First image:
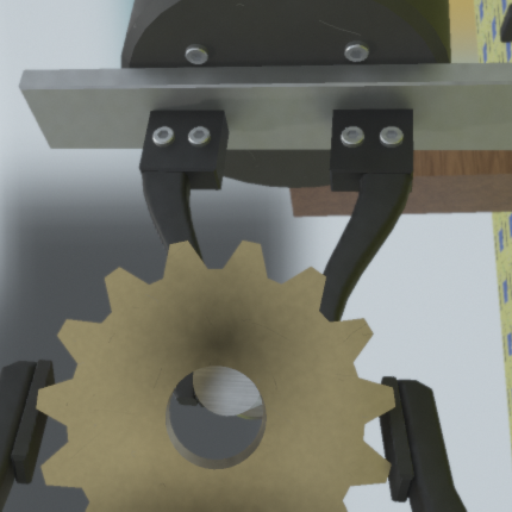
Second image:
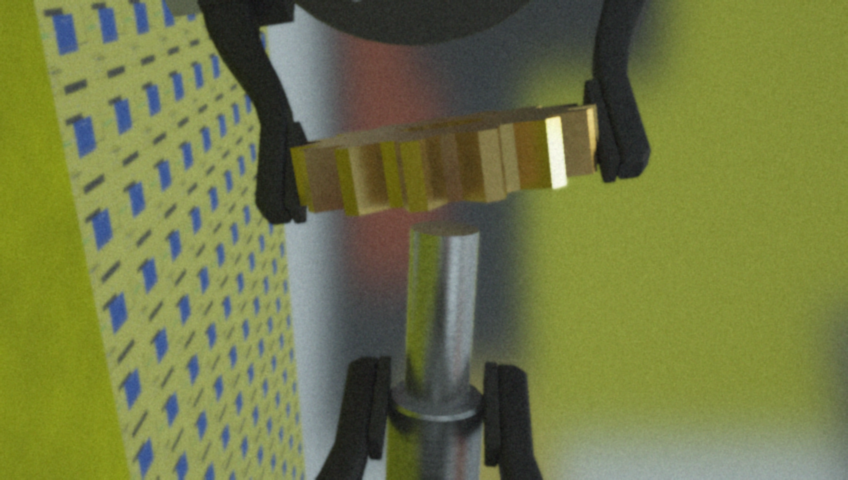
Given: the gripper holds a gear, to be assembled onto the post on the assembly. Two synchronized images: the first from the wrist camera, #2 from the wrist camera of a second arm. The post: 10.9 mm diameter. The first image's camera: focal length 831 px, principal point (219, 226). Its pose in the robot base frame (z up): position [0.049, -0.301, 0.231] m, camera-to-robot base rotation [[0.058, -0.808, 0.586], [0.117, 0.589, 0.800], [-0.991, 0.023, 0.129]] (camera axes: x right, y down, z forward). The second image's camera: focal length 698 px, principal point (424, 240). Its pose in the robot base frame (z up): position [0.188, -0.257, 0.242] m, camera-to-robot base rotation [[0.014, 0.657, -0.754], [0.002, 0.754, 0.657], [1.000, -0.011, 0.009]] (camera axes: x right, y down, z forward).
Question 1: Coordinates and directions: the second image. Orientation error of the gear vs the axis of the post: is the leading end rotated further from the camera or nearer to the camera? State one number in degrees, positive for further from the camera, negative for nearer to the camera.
-1
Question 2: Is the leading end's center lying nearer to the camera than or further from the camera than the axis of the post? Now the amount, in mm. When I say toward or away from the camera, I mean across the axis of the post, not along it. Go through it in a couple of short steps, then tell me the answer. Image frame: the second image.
Leading end at (449, 181), post at (444, 228)
Gap along the axis ≈ 6.8 mm
Pushed straight on, it lands at (447, 222)
Its miss has a component of 5.9 px further from the camera
Scale that way ≈ 1.35 px/mm
Offset = 5.9 / 1.35 = 4.4 mm
Final answer: further, 4.4 mm
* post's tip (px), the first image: (227, 379)
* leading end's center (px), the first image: (216, 411)
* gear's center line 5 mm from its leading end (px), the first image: (216, 414)
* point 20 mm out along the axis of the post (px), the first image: (201, 383)
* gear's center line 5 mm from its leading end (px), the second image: (444, 150)
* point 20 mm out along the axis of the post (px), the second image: (451, 99)
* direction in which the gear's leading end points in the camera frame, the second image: [0.14, 0.97, 0.22]
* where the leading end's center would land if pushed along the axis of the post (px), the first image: (224, 408)
